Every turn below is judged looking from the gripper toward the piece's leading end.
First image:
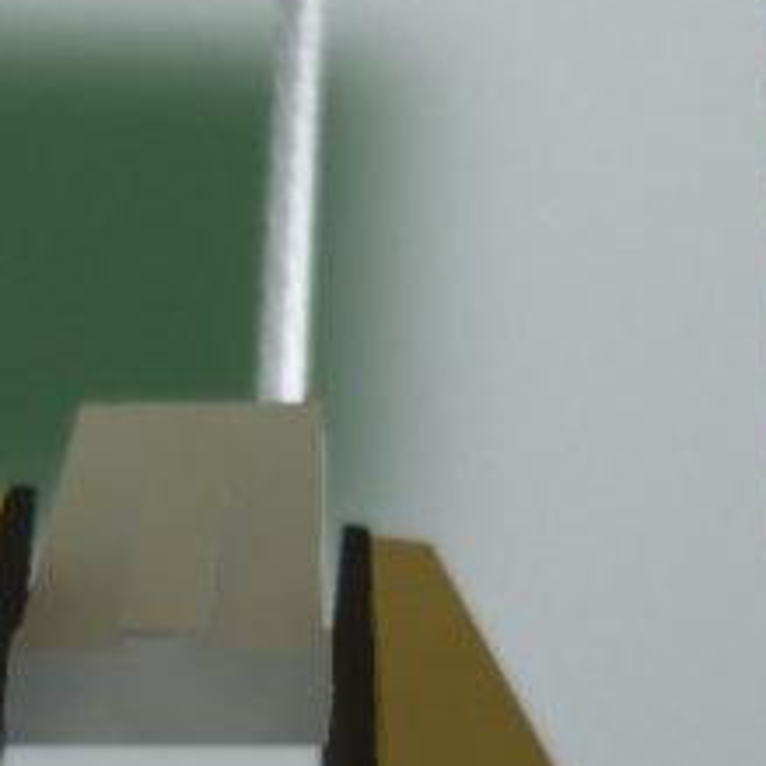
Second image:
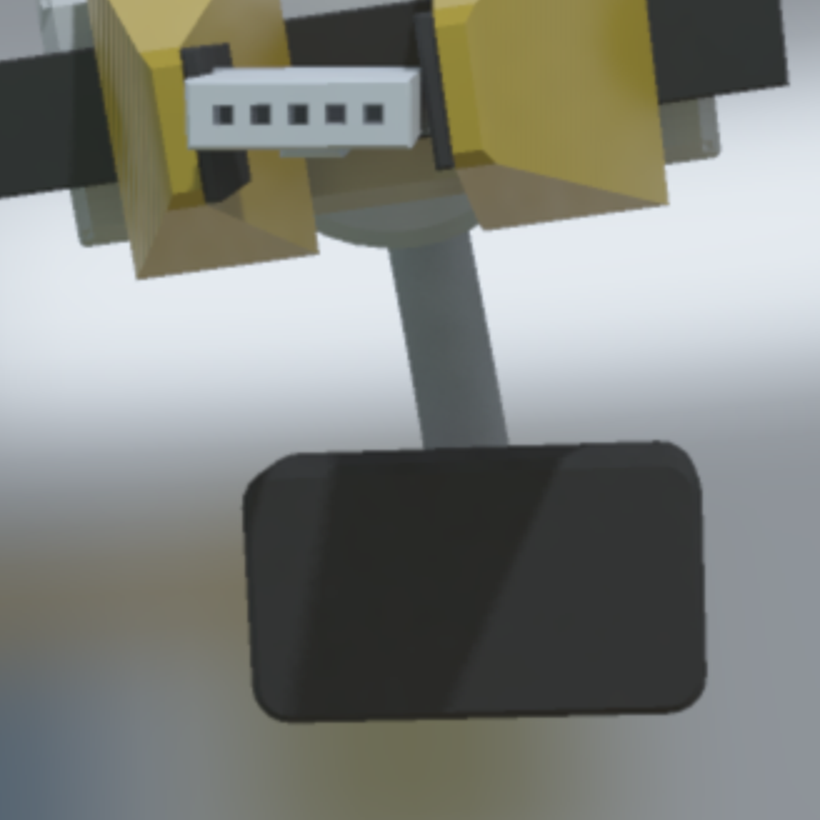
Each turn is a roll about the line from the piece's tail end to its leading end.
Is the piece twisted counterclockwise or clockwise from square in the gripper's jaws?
Counterclockwise
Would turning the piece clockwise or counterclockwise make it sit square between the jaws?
Clockwise
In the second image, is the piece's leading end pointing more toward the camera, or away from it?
Toward
